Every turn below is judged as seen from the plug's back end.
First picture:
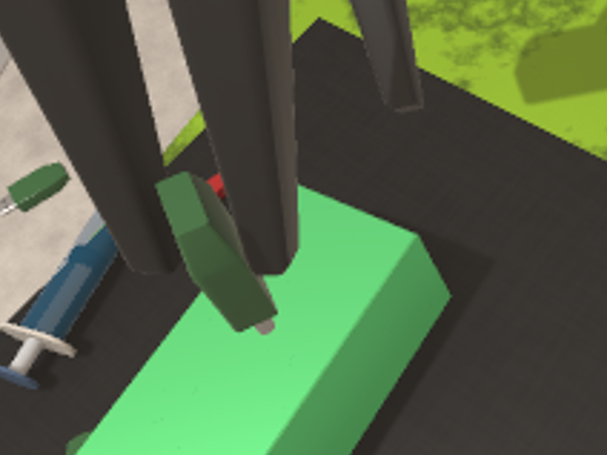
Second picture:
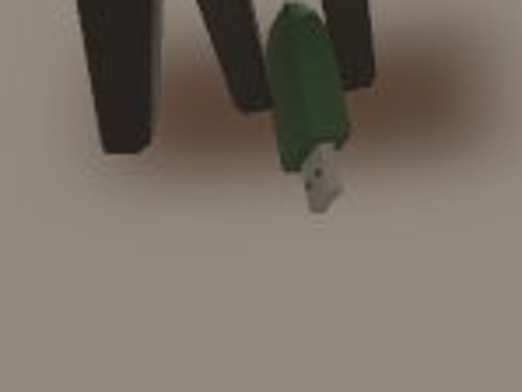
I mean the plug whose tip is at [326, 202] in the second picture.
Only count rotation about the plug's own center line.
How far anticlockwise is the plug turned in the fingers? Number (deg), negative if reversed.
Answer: 30

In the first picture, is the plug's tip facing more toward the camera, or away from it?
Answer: away

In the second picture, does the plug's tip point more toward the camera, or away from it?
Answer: toward
